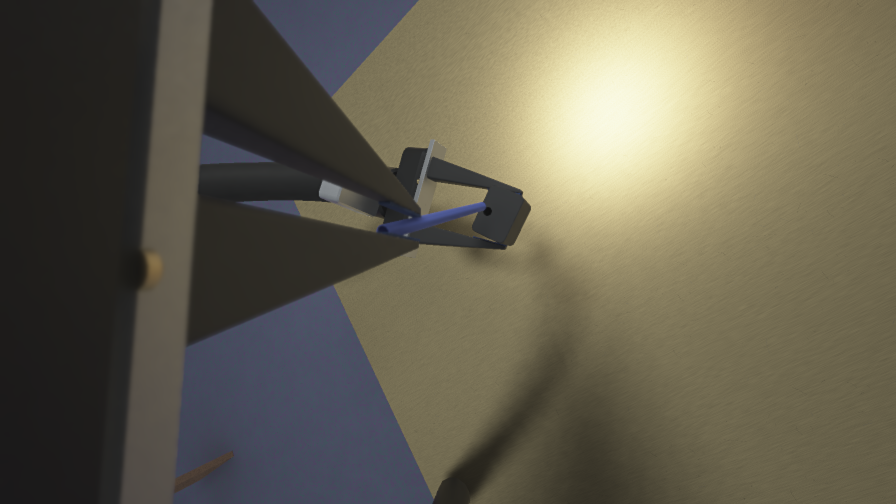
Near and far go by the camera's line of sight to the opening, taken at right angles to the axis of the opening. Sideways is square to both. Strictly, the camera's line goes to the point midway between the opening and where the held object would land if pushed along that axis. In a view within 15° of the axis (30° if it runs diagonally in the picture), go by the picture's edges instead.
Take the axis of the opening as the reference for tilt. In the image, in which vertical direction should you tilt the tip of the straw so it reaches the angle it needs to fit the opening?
Down
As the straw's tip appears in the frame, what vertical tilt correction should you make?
Tip tilted down
